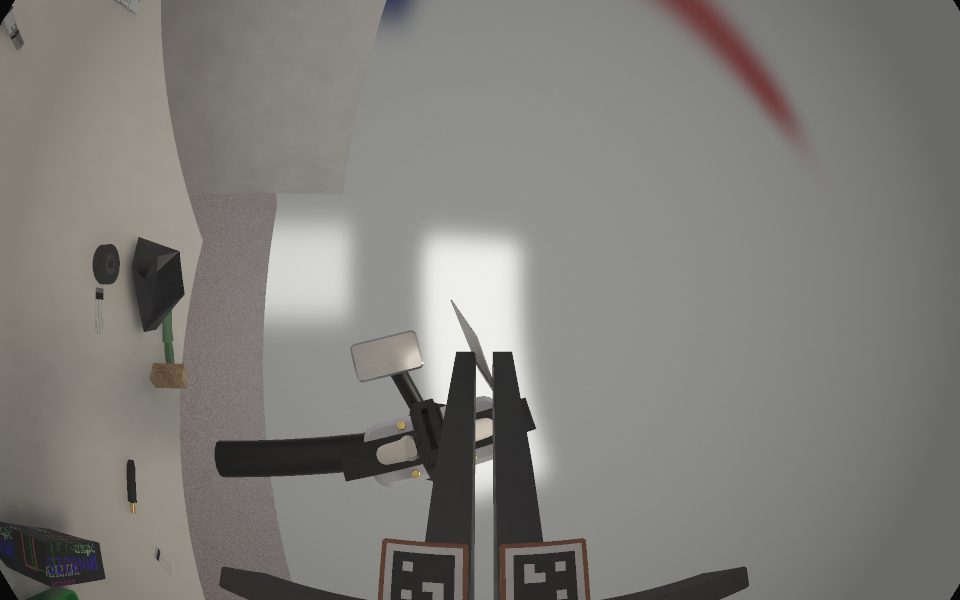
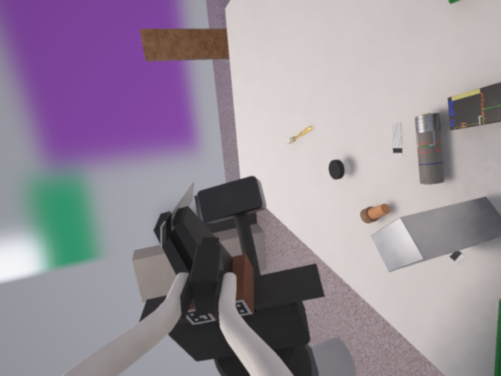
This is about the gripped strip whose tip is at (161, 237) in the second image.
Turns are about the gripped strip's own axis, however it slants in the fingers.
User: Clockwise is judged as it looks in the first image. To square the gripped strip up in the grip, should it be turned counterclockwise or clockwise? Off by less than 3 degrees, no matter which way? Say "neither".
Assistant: Clockwise
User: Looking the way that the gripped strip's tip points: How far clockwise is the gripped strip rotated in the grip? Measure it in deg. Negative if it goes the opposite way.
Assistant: -30
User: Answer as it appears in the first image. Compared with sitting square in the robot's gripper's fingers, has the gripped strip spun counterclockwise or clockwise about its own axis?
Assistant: Counterclockwise
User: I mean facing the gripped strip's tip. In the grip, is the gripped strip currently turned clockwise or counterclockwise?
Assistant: Clockwise
